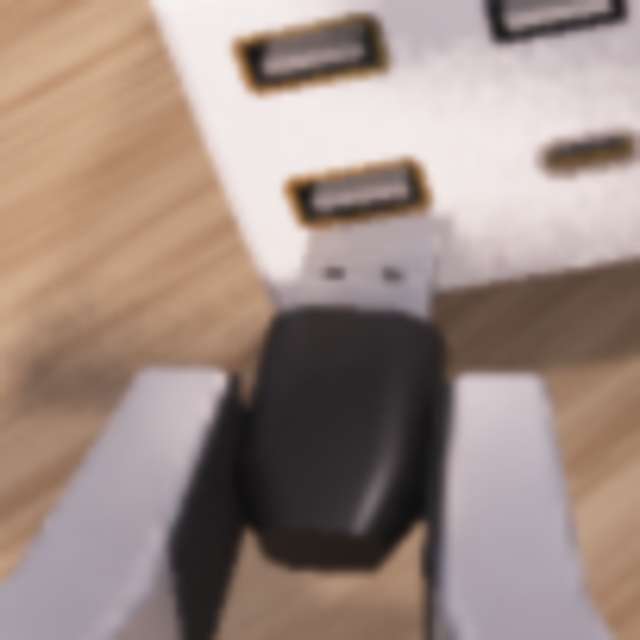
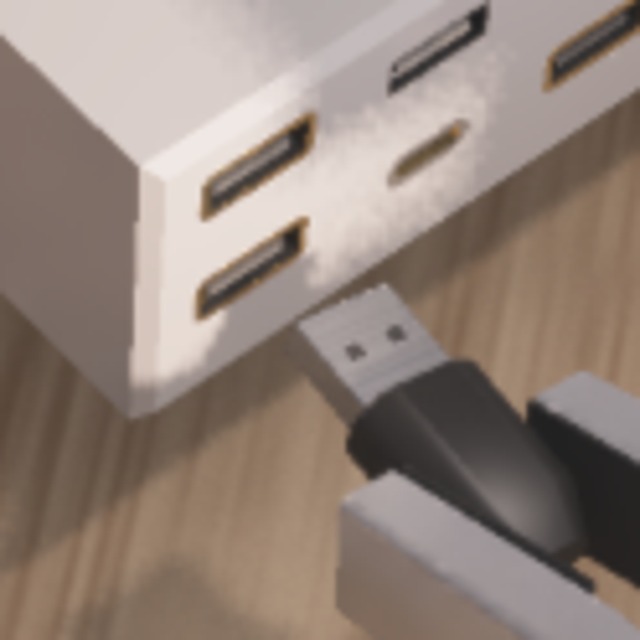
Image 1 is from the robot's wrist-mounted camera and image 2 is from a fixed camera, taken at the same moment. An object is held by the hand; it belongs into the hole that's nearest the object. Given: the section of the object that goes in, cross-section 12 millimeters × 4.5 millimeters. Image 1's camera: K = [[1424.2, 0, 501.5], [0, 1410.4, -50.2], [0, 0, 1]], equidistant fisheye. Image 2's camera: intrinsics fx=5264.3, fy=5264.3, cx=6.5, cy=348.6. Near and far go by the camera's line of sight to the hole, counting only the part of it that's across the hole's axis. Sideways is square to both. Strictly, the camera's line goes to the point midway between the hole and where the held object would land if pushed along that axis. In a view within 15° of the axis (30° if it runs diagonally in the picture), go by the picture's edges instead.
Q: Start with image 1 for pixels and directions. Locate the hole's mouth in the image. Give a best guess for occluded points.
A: [358, 194]
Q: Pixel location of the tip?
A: [373, 248]
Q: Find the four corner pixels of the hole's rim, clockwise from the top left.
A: [289, 184], [413, 163], [426, 203], [304, 223]
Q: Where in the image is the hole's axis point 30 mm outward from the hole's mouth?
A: [329, 408]
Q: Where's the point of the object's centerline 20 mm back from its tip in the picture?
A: [344, 412]
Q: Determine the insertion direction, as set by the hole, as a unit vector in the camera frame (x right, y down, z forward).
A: [0.00, -0.46, 0.89]
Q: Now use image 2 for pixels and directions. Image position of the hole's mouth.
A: [251, 269]
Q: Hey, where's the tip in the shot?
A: [334, 315]
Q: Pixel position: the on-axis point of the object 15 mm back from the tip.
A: [426, 425]
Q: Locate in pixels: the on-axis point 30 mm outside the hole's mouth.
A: [453, 463]
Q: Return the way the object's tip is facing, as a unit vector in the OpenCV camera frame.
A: [-0.57, -0.71, 0.42]
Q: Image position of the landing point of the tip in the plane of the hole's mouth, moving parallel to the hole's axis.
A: [270, 254]
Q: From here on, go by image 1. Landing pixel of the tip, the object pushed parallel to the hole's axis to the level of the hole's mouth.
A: [380, 187]
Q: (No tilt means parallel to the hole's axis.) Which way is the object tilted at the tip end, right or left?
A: Right
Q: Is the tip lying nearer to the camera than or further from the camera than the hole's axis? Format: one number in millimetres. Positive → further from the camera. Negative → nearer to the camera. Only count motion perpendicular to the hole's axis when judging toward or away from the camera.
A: -1.3
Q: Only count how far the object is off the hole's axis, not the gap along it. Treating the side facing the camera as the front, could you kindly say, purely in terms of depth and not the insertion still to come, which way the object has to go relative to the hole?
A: Toward the back
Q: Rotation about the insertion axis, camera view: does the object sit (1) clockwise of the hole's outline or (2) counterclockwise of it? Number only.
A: 1
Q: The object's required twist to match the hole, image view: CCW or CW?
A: CCW
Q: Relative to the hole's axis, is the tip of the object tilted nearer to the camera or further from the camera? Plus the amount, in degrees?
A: 6 degrees nearer
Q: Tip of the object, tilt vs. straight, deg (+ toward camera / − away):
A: 6°
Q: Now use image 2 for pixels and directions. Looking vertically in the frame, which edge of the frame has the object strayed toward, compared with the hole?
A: The top edge
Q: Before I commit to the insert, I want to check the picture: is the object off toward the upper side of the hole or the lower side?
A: It's off toward the upper side in the picture.
